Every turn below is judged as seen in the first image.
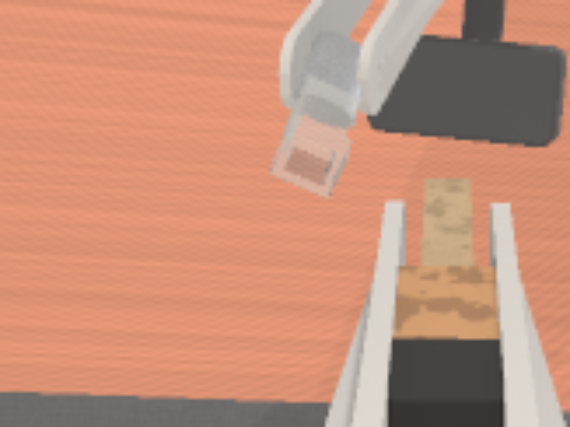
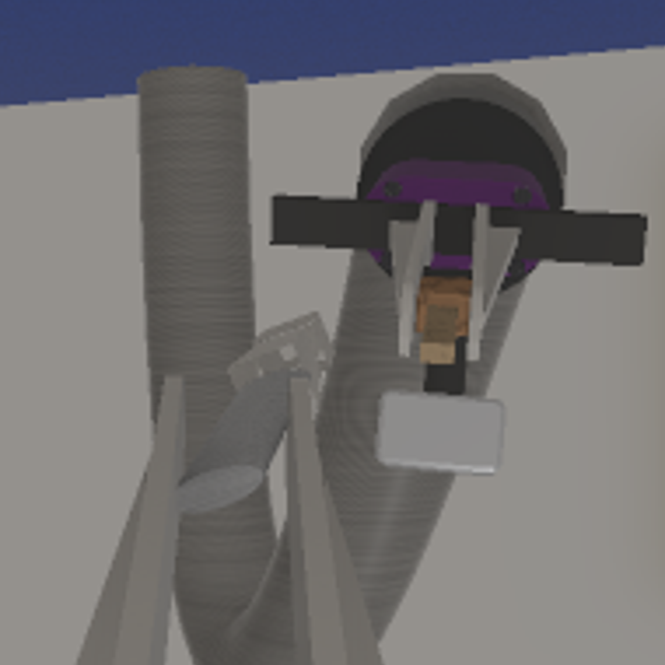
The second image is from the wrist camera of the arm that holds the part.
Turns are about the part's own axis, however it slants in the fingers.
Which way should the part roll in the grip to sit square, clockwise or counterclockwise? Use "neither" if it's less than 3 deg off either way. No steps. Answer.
Counterclockwise
